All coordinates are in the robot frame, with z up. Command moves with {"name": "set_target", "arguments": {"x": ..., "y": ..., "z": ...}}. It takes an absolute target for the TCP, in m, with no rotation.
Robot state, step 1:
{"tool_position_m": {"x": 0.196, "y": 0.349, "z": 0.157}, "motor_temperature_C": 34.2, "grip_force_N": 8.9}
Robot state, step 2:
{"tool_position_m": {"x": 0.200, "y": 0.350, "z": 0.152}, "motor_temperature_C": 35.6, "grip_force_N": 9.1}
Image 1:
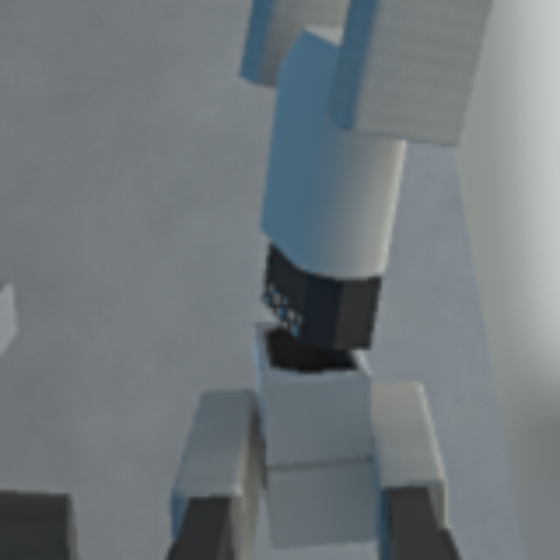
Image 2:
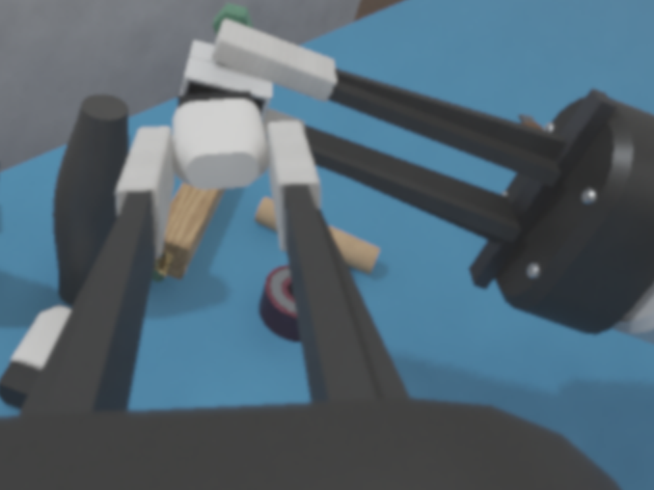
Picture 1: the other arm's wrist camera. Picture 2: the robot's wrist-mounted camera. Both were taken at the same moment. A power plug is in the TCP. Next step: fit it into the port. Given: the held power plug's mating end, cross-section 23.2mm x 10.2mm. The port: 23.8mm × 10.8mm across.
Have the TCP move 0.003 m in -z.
{"name": "set_target", "arguments": {"x": 0.200, "y": 0.350, "z": 0.149}}
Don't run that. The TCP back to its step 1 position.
{"name": "set_target", "arguments": {"x": 0.196, "y": 0.349, "z": 0.157}}
